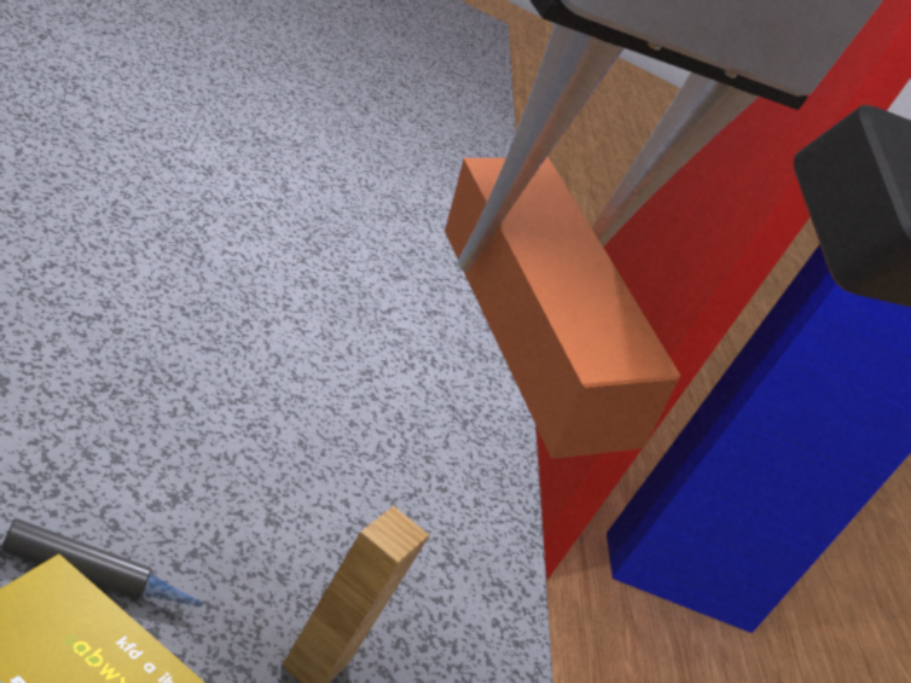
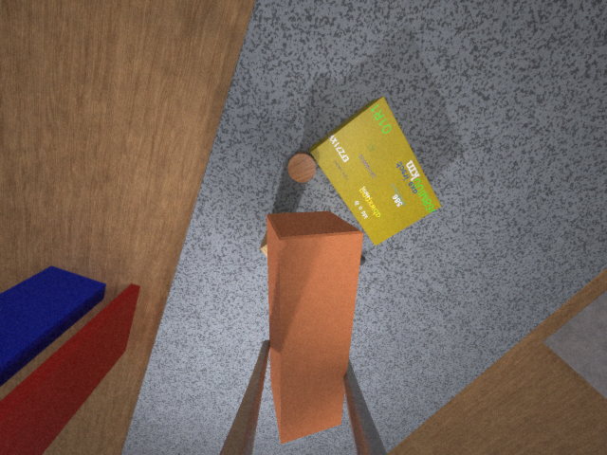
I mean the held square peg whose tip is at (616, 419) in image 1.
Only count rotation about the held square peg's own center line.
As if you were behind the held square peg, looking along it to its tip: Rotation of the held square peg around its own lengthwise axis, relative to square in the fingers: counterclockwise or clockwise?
clockwise
